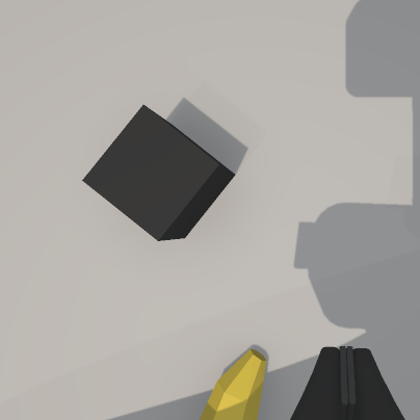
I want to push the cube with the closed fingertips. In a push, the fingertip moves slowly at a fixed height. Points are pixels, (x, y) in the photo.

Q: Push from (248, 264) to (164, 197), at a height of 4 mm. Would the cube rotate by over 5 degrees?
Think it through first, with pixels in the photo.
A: In the photo, it goes mostly left.
The center of mass is at (166, 177). Projected to the push's height, it's at (176, 180).
The push's line passes below the center of mass.
Pushing left, below the center of mass, turns it clockwise.
Answer: Yes.
